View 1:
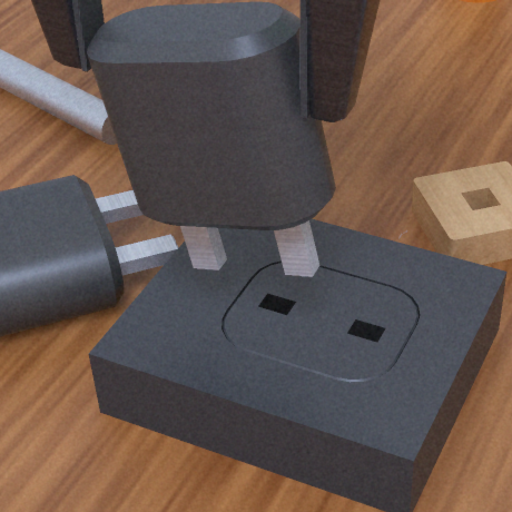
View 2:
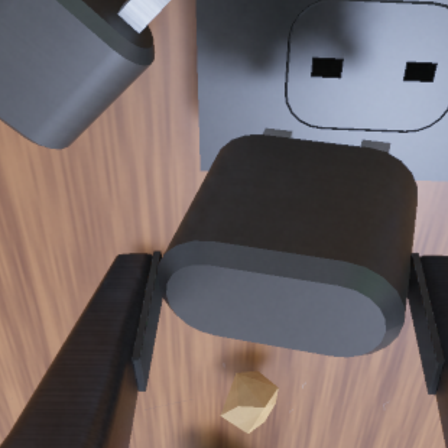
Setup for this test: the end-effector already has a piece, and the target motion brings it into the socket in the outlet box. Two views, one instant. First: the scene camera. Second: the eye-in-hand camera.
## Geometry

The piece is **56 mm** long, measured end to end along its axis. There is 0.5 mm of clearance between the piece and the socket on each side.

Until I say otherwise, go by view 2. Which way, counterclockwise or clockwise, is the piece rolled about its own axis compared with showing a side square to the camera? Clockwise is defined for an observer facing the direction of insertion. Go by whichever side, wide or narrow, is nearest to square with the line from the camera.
counterclockwise

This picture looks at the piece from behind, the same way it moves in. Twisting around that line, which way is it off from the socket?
Counterclockwise.

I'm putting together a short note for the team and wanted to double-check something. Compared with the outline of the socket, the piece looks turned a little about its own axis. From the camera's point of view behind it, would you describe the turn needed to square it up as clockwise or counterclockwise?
Clockwise

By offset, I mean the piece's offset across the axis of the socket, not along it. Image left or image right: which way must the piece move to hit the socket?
Image right

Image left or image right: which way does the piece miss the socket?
Image left

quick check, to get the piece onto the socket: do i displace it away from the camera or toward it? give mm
toward the camera, 5.9 mm

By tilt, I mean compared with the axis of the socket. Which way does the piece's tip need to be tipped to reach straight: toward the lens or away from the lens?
Toward the lens, by 4°.

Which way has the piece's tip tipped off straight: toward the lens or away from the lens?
Away from the lens, by 4°.

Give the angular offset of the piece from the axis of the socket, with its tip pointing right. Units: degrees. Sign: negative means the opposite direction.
12

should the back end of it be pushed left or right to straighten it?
right
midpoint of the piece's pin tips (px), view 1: [256, 268]
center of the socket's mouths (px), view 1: [321, 317]
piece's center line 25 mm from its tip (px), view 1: [227, 166]
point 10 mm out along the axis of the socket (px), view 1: [321, 283]
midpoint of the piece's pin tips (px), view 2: [326, 141]
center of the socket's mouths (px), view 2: [373, 70]
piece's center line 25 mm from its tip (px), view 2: [306, 205]
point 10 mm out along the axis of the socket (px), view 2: [378, 90]
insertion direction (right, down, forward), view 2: [0.02, -0.69, 0.73]
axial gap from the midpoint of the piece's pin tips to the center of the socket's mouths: 17.6 mm
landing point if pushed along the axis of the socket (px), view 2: [323, 102]
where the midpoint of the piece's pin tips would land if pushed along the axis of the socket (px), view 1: [259, 329]

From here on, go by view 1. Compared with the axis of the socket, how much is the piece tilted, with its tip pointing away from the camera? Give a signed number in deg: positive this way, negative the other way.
-7

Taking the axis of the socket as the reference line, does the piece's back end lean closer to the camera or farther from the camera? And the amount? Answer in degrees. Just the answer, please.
7° farther

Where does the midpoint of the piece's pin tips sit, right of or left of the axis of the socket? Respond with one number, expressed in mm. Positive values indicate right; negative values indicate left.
-13.9
